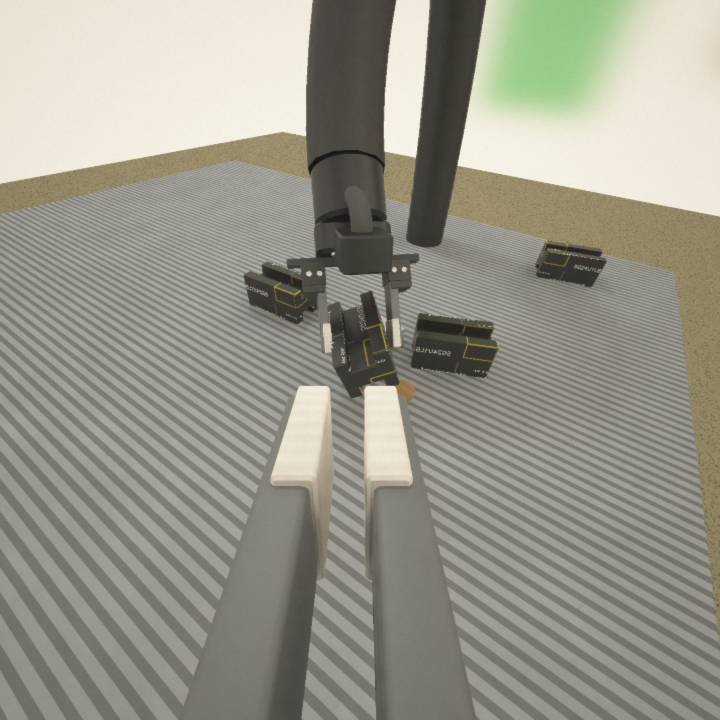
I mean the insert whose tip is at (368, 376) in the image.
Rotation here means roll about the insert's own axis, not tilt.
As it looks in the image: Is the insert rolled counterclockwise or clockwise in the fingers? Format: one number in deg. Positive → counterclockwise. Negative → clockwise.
+20
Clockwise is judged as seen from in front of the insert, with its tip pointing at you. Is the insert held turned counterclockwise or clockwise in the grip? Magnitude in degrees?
20° counterclockwise
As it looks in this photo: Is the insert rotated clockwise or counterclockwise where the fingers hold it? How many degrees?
20° counterclockwise
